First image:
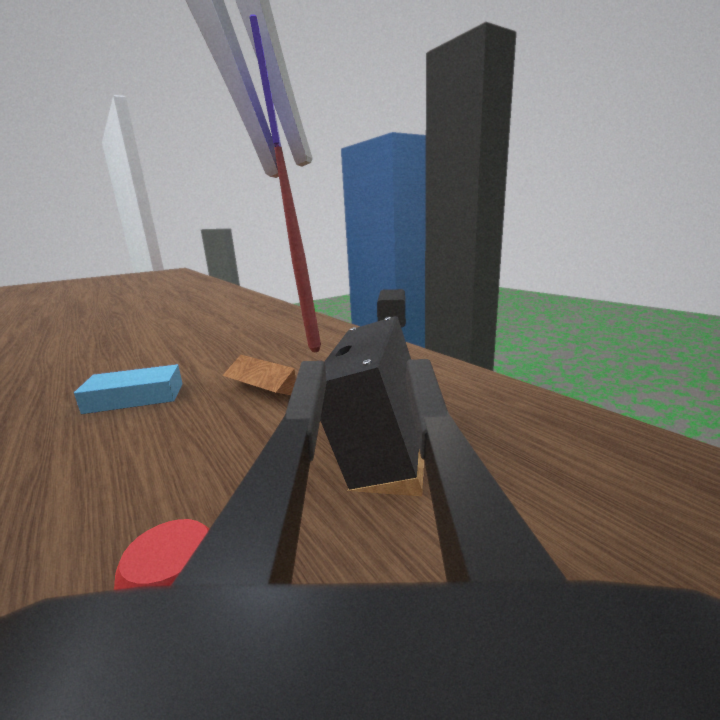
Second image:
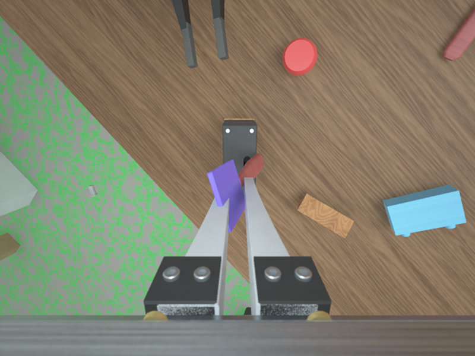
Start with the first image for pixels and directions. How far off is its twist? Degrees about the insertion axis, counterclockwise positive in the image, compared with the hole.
+18
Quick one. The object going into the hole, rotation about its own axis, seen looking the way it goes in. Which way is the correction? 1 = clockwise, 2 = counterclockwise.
1
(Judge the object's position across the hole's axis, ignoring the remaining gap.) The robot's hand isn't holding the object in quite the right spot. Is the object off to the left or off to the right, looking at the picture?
It's off to the left.
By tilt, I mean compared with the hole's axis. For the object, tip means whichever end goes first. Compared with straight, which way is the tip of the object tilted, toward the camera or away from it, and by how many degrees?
Away from the camera, 11°
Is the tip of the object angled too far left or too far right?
Too far left
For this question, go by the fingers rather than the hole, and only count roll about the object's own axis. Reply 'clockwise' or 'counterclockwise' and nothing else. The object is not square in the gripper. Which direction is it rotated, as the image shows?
counterclockwise
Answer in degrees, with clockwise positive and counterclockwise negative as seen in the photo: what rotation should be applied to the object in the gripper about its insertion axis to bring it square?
+17°
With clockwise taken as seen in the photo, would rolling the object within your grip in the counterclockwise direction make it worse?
Yes
